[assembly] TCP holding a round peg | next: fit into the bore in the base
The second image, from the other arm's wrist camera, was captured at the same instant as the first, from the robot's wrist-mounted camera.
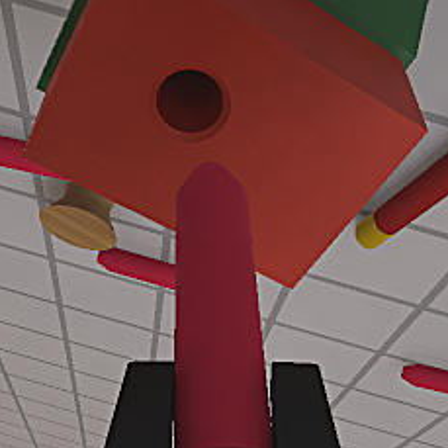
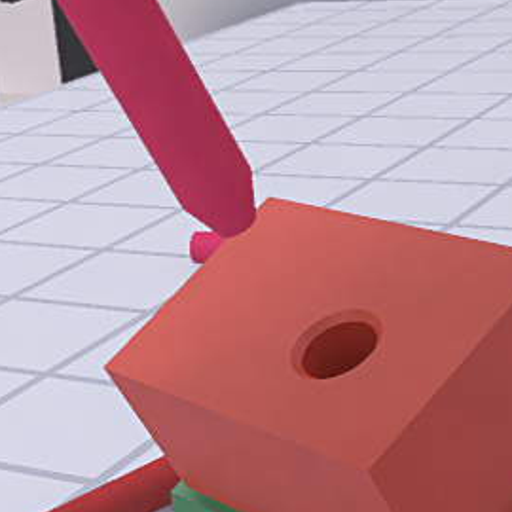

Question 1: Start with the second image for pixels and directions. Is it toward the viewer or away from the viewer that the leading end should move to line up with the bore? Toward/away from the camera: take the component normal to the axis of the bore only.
toward

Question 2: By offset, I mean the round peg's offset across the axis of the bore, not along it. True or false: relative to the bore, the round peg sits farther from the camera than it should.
True

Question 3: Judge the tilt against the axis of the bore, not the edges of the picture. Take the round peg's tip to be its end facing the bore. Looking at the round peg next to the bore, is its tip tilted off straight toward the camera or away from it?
Its tip is tilted off toward the camera.

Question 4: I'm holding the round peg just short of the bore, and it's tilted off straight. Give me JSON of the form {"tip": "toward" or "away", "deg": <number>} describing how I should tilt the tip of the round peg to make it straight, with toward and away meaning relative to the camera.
{"tip": "away", "deg": 5}
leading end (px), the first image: x=210, y=177
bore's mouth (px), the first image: x=189, y=105
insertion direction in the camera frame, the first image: [0.03, -0.69, 0.73]
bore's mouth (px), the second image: x=335, y=343
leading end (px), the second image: x=237, y=224
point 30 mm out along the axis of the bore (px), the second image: x=249, y=187
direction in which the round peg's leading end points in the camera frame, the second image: [0.48, 0.71, 0.52]
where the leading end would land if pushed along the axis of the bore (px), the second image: x=309, y=350
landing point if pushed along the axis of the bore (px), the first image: x=213, y=103

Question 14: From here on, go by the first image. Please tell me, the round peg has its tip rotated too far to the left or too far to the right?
Too far to the left.

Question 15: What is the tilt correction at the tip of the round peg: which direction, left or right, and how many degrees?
Right, 3°
